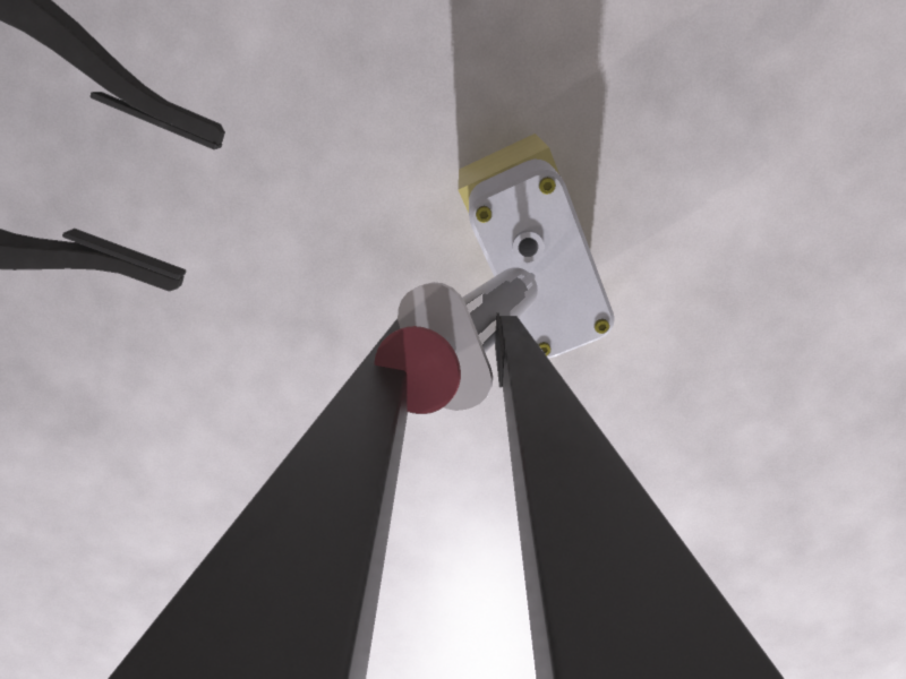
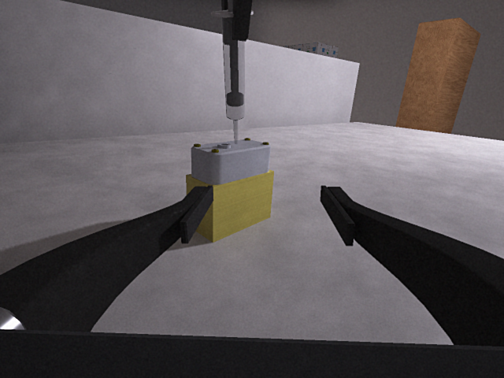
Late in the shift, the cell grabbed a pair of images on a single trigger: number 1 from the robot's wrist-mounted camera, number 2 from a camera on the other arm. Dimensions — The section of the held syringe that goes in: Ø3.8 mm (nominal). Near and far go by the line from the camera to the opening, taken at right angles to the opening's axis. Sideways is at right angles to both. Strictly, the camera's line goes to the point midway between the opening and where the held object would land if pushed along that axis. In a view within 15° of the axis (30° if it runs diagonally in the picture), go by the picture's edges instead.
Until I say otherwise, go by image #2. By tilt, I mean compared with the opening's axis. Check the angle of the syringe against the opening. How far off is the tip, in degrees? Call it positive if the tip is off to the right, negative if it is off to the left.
+3°

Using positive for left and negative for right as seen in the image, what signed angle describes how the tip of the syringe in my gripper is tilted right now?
-3°

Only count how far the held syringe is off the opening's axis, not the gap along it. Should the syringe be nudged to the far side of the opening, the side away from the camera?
No

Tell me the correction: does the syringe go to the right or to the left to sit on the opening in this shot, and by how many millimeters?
To the left, 9.3 millimeters

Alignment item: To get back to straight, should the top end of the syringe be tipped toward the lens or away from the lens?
The top end should be tipped 20° away from the lens.
